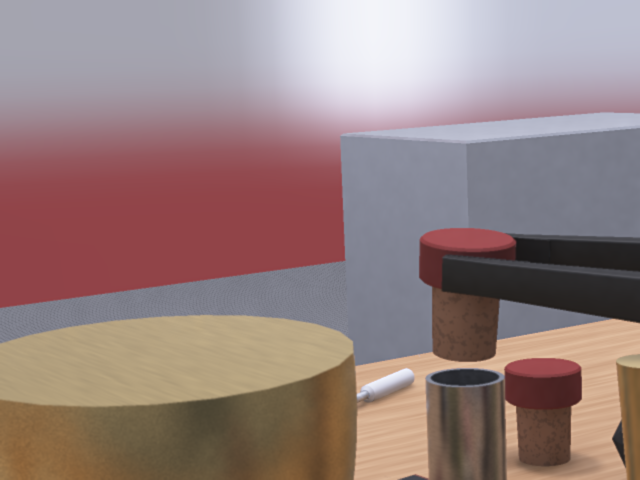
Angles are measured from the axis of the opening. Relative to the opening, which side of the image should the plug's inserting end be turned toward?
Right
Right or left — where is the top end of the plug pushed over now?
It is pushed over to the right.
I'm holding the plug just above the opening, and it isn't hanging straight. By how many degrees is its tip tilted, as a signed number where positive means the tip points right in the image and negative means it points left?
-3°
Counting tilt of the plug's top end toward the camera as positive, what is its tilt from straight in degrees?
5°
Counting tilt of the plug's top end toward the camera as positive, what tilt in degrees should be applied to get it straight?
-5°
